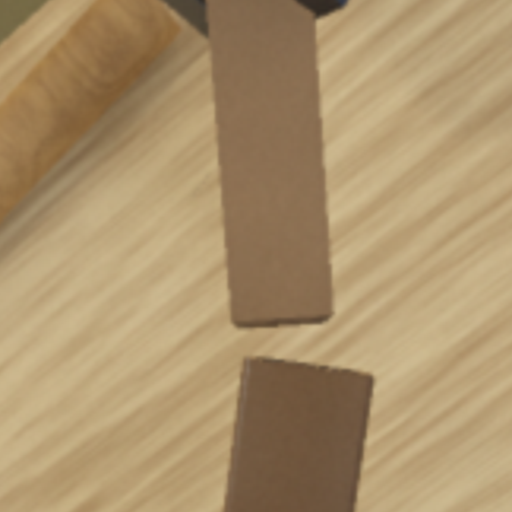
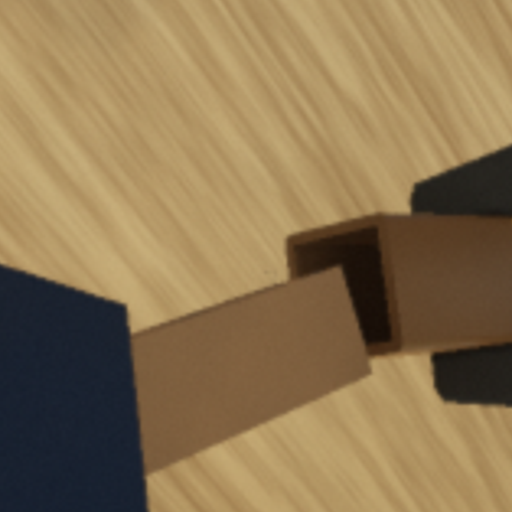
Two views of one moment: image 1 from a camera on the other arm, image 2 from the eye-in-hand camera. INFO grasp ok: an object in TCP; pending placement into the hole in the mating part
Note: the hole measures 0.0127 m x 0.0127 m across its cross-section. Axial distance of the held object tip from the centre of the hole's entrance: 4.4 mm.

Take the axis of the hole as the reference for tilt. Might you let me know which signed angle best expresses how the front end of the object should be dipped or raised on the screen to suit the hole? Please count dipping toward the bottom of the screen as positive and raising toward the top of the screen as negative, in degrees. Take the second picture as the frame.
+12°

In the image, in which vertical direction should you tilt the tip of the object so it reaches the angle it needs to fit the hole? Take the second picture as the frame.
Down

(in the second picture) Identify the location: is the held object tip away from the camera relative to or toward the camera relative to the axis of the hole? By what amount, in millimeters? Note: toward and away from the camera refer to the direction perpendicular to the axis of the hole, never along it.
Toward, 0.4 mm

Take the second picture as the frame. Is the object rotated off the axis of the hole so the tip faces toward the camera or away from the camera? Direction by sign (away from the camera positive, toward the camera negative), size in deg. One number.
0

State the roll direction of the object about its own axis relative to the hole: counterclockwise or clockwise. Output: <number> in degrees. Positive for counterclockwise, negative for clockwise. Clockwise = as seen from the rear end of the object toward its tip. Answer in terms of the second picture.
+3

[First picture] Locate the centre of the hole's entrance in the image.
[309, 365]

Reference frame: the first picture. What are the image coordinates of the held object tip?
[282, 324]

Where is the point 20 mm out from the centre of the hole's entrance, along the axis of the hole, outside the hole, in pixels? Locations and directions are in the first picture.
[332, 196]

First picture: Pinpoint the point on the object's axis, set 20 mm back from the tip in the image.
[270, 154]

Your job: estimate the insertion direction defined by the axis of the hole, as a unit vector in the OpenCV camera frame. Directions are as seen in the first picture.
[-0.14, 0.98, 0.14]

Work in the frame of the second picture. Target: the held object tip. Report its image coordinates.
[320, 328]

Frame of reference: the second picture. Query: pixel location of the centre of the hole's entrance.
[341, 291]

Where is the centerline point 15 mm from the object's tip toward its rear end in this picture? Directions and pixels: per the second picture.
[224, 366]

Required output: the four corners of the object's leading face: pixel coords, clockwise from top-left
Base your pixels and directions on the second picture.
[270, 289], [341, 270], [371, 369], [299, 383]

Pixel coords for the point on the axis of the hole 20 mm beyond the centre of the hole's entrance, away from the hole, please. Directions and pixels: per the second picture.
[212, 296]

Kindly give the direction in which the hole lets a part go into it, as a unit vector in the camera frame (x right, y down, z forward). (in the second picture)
[0.79, -0.05, 0.61]

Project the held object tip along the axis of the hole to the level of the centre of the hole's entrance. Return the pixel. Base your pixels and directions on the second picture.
[345, 326]

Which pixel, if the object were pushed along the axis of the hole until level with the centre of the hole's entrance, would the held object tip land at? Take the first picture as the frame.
[277, 360]

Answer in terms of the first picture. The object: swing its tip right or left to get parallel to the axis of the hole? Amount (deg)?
Left, 12°

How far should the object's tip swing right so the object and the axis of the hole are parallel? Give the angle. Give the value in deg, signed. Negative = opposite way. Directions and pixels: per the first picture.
-12
